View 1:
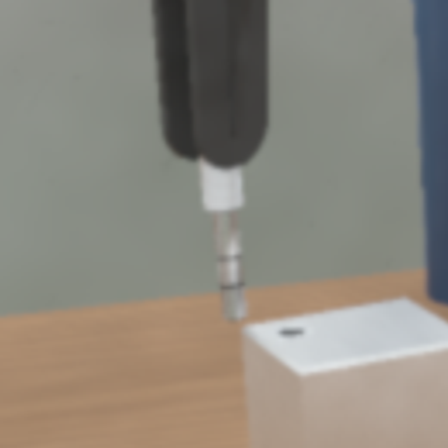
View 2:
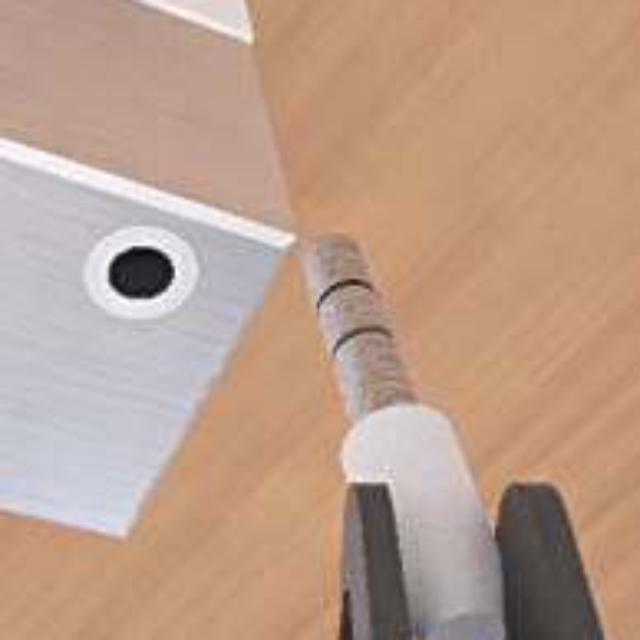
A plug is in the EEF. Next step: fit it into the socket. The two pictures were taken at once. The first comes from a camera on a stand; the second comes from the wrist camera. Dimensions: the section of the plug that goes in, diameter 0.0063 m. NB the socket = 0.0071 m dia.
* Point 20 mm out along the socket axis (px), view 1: (286, 256)
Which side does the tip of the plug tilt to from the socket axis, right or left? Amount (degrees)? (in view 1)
Right, 1.5 deg
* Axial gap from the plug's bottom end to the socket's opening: 1.0 mm
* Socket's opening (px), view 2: (140, 273)
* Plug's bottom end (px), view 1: (235, 319)
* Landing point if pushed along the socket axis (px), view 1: (235, 323)
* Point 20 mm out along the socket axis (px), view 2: (154, 397)
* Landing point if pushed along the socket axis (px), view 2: (328, 247)
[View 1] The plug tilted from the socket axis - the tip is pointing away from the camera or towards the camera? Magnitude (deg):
Towards, 2.0 deg
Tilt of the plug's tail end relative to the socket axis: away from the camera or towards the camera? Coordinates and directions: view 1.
Away
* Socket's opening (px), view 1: (291, 332)
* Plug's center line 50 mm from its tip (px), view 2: (456, 617)
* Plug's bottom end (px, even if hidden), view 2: (329, 253)
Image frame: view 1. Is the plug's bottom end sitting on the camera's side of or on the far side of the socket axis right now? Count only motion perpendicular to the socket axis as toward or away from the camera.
Far side
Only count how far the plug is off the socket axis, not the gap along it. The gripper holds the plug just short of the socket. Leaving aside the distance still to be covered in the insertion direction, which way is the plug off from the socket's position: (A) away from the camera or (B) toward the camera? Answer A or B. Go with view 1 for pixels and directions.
A
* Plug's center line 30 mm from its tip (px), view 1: (223, 206)
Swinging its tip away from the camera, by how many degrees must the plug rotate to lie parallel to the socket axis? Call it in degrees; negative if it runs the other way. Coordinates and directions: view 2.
0.7
